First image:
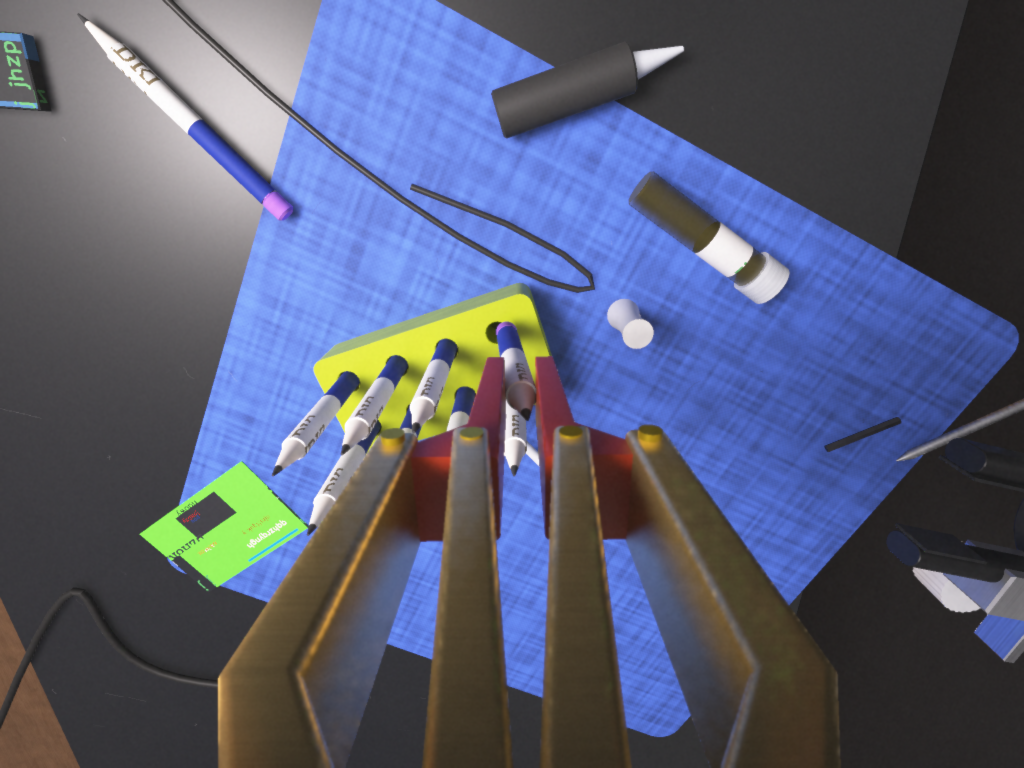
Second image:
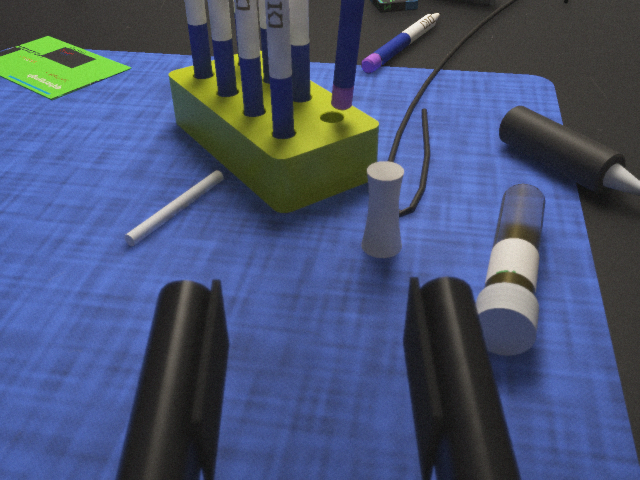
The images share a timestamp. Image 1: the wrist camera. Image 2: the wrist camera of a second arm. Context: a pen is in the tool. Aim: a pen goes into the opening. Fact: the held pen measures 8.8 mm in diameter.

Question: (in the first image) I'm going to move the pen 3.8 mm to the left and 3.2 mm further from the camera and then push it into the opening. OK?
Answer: Not yet. Swing the pen's tail end 3° to the left and 5° further from the camera, pivoting on its leading end. Then make that move, and push it straight in.
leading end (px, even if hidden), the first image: [506, 331]
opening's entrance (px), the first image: [497, 333]
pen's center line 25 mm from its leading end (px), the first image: [509, 344]
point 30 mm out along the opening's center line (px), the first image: [494, 354]
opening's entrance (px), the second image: [331, 116]
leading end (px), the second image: [341, 106]
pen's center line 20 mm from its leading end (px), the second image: [346, 61]
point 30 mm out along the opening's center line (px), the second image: [331, 49]
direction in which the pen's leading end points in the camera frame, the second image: [-0.08, 0.76, 0.64]
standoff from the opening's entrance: 6.5 mm
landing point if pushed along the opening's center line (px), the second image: [341, 120]
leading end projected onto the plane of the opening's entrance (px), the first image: [506, 327]

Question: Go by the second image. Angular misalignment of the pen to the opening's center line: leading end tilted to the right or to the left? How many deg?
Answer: 5° left

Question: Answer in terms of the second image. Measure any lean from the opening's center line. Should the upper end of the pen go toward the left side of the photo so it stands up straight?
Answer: Yes

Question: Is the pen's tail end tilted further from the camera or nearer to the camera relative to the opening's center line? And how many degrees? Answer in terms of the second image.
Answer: 2° nearer

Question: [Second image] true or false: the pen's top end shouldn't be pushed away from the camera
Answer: false
